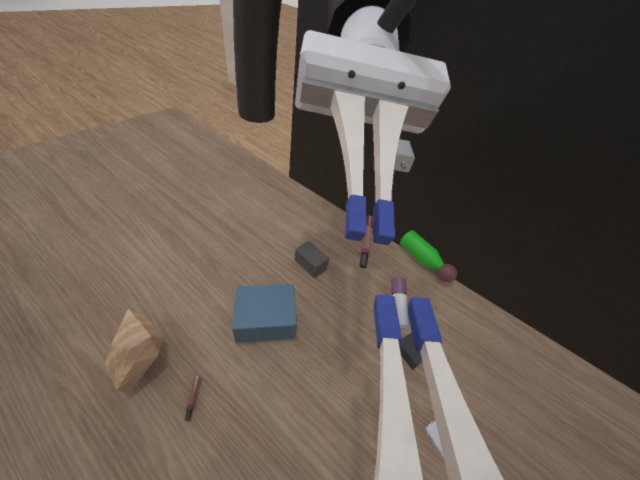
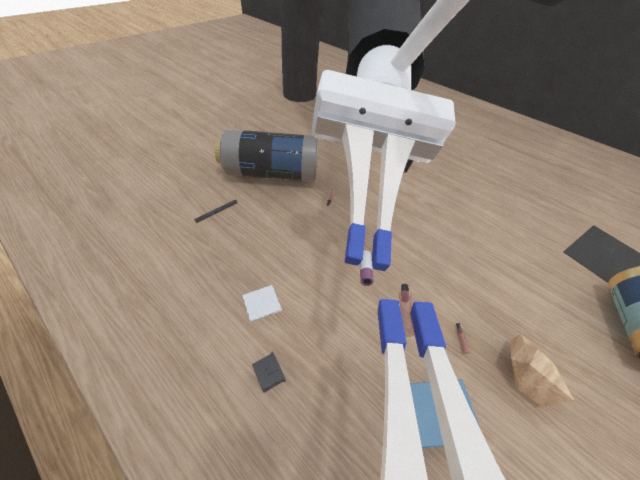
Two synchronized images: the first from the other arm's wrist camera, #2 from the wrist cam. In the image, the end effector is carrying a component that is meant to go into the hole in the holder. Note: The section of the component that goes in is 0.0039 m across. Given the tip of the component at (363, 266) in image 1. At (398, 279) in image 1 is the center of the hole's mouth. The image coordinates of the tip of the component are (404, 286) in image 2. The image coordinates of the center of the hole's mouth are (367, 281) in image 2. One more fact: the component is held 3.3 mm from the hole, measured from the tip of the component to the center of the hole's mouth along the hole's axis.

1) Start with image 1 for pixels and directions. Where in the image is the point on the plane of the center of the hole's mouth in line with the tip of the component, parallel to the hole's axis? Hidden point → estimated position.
(362, 273)
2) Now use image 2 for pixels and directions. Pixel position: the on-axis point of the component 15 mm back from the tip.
(405, 308)
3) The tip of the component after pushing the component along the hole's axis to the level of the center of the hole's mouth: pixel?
(403, 281)
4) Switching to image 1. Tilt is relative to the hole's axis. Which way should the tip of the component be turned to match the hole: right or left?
Right
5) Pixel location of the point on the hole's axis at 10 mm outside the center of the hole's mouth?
(397, 261)
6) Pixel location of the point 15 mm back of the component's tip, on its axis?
(366, 241)
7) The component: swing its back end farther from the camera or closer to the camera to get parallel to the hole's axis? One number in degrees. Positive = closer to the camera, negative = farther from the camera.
+3.0
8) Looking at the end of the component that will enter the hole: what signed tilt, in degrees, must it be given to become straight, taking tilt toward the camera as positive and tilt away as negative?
-3.0°
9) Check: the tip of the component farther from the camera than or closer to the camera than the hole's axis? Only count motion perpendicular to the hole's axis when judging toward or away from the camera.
Closer
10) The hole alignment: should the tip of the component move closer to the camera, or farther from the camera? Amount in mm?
8.8 mm farther
